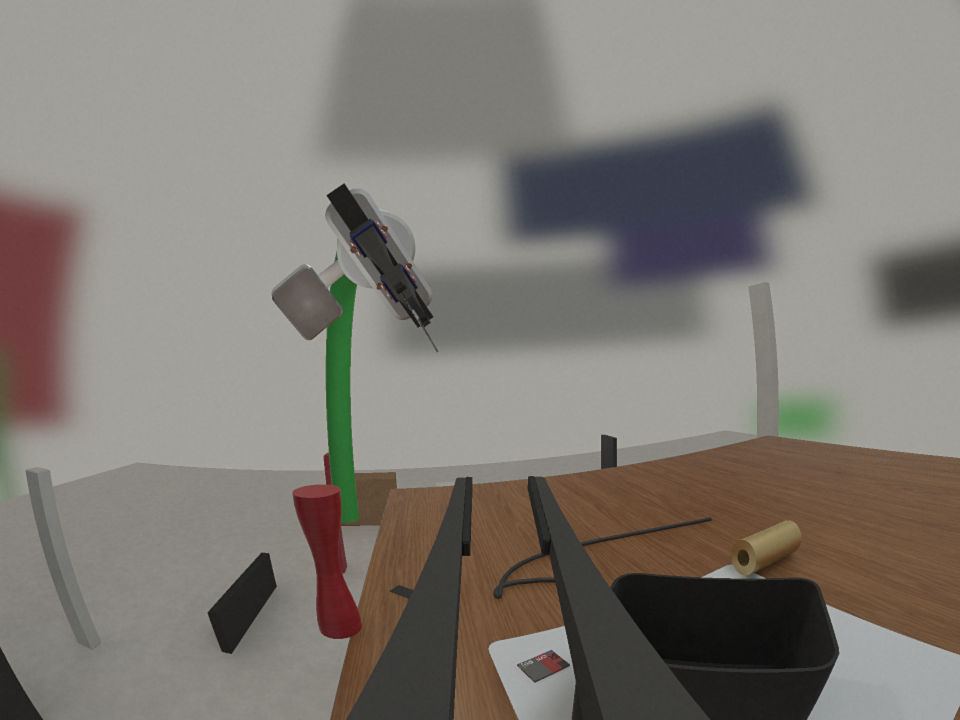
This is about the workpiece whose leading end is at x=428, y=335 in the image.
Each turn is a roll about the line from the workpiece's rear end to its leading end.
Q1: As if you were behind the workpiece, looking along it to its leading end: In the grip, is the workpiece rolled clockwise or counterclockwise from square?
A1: counterclockwise

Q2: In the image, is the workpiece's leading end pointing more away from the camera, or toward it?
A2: toward
